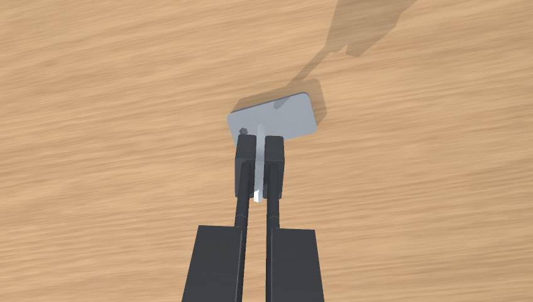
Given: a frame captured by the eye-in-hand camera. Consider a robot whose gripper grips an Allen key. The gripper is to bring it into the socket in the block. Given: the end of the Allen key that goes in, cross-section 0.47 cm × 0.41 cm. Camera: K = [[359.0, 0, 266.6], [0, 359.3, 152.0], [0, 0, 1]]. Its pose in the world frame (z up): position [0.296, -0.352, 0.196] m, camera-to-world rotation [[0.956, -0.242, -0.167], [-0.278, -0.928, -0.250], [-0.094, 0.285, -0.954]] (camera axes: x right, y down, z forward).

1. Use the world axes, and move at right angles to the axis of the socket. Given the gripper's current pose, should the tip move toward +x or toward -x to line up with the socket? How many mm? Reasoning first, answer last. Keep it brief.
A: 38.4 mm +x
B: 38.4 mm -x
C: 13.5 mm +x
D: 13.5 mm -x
Move to the right ≈ -12.4 mm, along [0.96, -0.28, 0.00]
Move toward the bottom of the picture ≈ 5.7 mm, along [-0.28, -0.96, 0.00]
x: -12.4 × 0.96 + 5.7 × -0.28 = -13.5 mm
Answer: D
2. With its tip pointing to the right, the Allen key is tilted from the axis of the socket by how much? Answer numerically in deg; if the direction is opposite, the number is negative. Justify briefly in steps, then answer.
Tip at (261, 126)
50 mm back along its center line: (259, 166)
If it were straight, that would be at (249, 150)
The difference has a component of 9.8 px to the right
At about 2.14 px/mm, that's 9.8 / 2.14 = 4.6 mm
Its rear end leans asin(4.6 / 50) = 5° that way, so its tip points to the left
Answer: -5
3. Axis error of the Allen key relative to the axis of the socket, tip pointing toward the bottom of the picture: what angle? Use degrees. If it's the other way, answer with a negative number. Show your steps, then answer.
Tip at (261, 126)
50 mm back along its center line: (259, 166)
If it were straight, that would be at (249, 150)
The difference has a component of 16.2 px toward the bottom of the picture
At about 2.06 px/mm, that's 16.2 / 2.06 = 7.9 mm
Its rear end leans asin(7.9 / 50) = 9° that way, so its tip points toward the top of the picture
Answer: -9
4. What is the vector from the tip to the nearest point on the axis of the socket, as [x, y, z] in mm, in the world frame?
[-13.5, -2.1, 0.0]
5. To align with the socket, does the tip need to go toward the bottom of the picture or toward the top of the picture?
Down
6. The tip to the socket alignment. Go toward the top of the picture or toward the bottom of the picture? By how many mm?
5.7 mm down
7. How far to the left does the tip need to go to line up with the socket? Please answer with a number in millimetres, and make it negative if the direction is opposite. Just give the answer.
+12.4
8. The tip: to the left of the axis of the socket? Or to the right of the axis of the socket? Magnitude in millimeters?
12.4 mm right
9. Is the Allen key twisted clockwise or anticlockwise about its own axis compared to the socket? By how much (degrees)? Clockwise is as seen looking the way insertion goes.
Hard to tell from this view: somewhere between 35° clockwise and 3° clockwise. I'd look again from closer, or from another side.
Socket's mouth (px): (243, 131)
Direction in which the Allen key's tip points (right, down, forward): [0.00, -0.43, 0.90]
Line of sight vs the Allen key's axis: 22°
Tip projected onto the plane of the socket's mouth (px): (263, 123)
